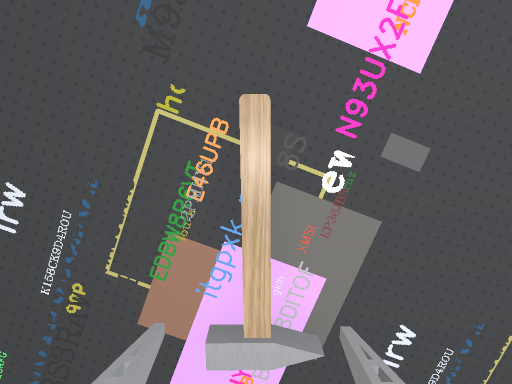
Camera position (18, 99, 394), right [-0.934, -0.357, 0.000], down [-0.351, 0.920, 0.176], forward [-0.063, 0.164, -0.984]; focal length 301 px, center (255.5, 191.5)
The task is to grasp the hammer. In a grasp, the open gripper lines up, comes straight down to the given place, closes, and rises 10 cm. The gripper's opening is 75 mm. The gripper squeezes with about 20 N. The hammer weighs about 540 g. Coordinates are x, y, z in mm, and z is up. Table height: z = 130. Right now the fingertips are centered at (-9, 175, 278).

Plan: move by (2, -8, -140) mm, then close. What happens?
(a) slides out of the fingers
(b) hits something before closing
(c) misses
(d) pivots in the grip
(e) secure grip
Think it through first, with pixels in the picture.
Open fingertips: (213, 221) and (298, 223)
Their height above the table: 8 mm
Way in: clear.
The fingers overlap it by 12 mm from their tips.
Width at the pads: 24 mm
Once gripped, the pads press on it head-on.
Weight: about 540 g
Center of mass: (253, 332), 104 mm horizontally from the middle of where it's gripped
That's more twist than the pads can resist.
Answer: d

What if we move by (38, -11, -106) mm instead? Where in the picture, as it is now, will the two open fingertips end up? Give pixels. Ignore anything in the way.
(162, 213) and (261, 214)

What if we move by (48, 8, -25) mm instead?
(82, 280) and (232, 283)

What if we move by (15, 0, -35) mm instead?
(158, 278) and (297, 281)

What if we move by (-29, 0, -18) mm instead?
(230, 325) and (383, 328)

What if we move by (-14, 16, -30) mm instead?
(196, 326) and (336, 329)

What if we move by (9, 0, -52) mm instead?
(176, 269) and (301, 271)
